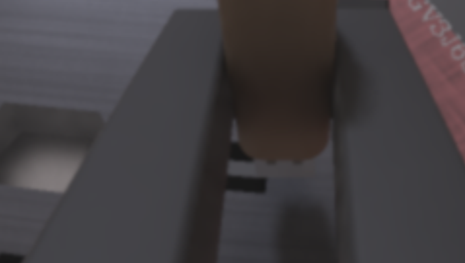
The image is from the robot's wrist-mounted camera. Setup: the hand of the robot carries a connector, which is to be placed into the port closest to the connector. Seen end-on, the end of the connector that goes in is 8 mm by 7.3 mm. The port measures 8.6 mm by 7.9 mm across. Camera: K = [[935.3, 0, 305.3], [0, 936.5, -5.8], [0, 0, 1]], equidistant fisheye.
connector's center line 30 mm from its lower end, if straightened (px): x=280, y=45
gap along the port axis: 6.1 mm
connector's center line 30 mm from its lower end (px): x=280, y=45
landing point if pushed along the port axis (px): x=286, y=170

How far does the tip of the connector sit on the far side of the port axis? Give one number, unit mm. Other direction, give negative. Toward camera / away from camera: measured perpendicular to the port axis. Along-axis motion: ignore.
-1.4

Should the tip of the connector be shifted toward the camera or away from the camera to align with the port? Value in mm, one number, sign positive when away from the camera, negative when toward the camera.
1.4
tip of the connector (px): x=285, y=153
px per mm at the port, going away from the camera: 6.3

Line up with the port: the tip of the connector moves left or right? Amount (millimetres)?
left, 6.8 mm

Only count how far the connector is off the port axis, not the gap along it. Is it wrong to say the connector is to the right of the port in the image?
No

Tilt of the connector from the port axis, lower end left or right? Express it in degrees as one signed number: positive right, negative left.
0

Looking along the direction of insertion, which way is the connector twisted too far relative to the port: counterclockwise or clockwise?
counterclockwise

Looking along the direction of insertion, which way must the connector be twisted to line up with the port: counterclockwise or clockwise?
clockwise
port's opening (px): x=238, y=166
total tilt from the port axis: 0°
